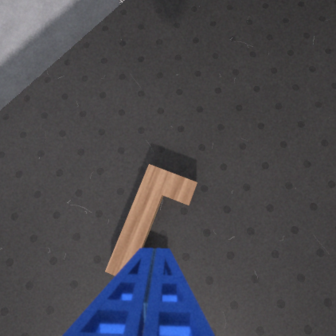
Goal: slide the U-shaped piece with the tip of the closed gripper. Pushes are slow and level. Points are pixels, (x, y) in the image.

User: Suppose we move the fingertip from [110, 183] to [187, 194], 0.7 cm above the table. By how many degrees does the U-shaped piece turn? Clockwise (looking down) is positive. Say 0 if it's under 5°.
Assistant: 44
